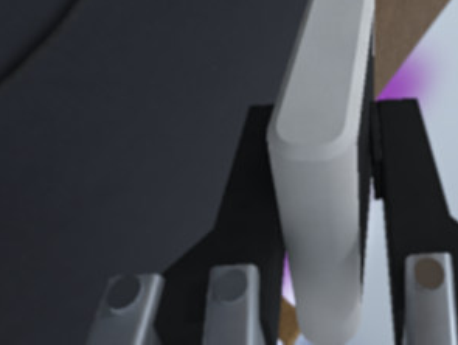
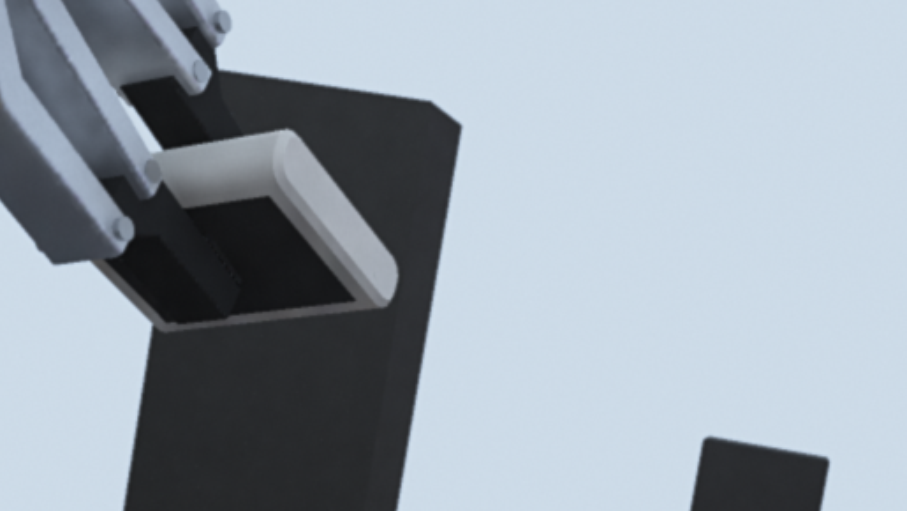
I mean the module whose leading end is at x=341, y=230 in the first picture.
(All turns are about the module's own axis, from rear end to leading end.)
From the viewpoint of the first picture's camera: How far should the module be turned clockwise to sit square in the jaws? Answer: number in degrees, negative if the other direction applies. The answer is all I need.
-8
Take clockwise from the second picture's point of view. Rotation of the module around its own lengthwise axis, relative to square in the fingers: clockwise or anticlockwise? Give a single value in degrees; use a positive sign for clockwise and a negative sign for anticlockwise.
-8
